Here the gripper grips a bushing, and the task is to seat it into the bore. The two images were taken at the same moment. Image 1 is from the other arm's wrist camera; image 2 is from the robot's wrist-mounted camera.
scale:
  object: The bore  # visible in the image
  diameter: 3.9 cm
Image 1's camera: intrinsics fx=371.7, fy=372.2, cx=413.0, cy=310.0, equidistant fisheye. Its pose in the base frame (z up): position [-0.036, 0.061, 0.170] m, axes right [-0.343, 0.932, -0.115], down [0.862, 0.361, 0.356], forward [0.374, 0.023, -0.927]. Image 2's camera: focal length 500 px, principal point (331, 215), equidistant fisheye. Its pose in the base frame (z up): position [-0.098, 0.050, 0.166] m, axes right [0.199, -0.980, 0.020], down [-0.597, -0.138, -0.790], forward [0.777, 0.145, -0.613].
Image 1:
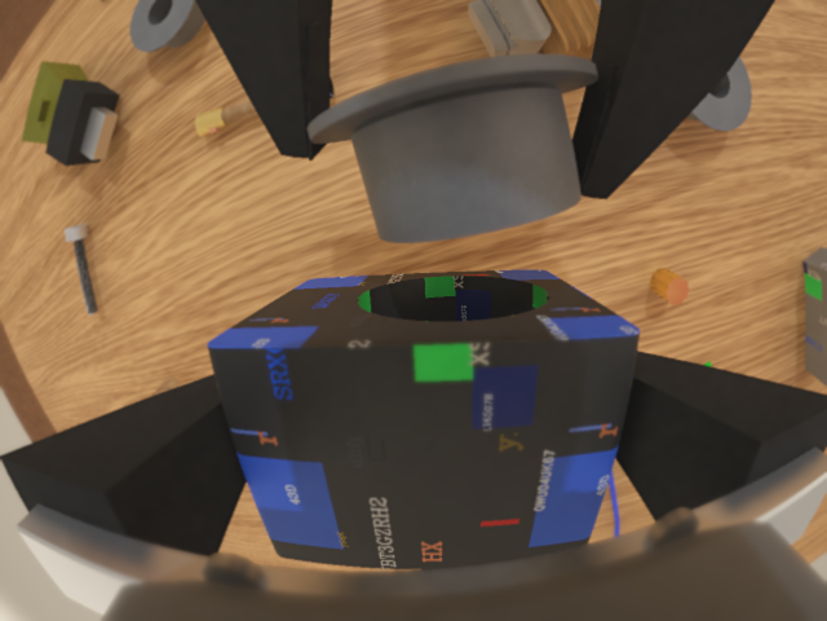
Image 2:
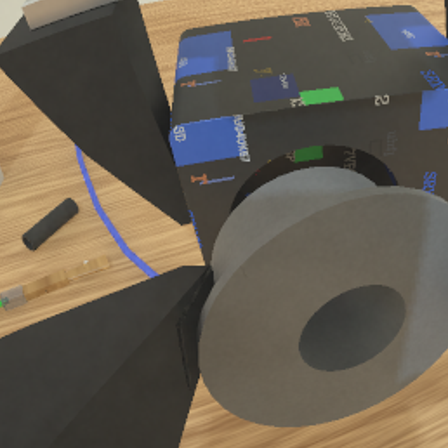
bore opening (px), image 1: (453, 293)
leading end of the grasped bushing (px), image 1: (478, 210)
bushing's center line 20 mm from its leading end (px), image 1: (452, 100)
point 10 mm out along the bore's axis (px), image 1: (451, 243)
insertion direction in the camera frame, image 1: [0.05, 0.96, 0.26]
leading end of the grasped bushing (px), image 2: (307, 254)
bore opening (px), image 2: (316, 217)
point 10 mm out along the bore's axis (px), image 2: (326, 250)
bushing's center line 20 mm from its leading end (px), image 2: (351, 326)
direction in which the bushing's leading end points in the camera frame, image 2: [-0.39, -0.52, 0.76]
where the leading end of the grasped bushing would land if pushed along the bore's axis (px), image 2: (293, 197)
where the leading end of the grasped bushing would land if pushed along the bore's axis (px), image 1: (480, 300)
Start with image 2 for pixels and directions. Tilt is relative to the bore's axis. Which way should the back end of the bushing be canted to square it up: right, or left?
It should be canted left.
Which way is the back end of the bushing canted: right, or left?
It's canted right.
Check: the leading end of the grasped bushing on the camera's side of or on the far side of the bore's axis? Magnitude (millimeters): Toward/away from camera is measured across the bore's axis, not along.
camera's side, 8 mm
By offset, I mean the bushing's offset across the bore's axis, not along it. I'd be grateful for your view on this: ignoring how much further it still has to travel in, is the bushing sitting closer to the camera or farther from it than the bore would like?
closer
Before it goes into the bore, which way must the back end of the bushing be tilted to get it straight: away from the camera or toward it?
The back end must be tilted 7° away from the camera.
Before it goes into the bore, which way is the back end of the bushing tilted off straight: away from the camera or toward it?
The back end is tilted 7° toward the camera.
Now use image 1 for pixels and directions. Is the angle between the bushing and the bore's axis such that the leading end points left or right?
right
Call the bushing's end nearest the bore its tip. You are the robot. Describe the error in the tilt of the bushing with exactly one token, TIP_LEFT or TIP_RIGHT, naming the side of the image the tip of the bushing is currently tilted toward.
TIP_RIGHT
